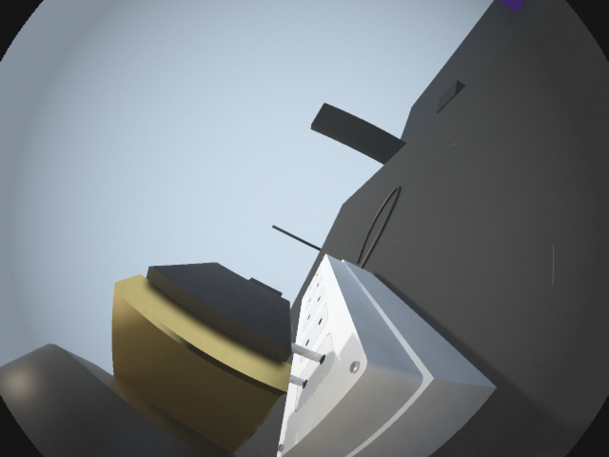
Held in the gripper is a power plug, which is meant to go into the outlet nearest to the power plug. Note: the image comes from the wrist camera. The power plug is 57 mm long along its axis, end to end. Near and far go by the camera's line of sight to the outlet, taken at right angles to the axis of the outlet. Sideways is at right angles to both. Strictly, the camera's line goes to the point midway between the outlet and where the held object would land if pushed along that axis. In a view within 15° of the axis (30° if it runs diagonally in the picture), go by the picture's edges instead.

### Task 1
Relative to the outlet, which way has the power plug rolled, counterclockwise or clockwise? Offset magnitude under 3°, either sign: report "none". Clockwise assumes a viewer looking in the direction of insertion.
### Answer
none

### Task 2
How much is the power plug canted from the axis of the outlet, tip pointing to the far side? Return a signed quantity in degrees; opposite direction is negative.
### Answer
0

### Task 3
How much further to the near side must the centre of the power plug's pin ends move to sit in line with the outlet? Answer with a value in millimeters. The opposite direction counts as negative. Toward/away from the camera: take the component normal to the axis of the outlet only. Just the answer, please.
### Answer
0.0

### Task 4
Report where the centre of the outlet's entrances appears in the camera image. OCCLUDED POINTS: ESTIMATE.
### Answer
(313, 372)

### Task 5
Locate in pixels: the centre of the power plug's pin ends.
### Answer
(311, 371)

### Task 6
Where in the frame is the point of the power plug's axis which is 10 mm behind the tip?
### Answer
(292, 364)

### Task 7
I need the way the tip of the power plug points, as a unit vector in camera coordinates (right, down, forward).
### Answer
[0.90, 0.44, -0.03]

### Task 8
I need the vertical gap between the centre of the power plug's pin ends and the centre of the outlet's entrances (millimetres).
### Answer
1.2 mm

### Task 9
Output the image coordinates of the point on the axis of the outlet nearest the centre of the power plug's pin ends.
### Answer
(311, 371)

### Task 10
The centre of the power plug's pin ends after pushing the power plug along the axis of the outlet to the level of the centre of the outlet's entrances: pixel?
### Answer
(313, 372)
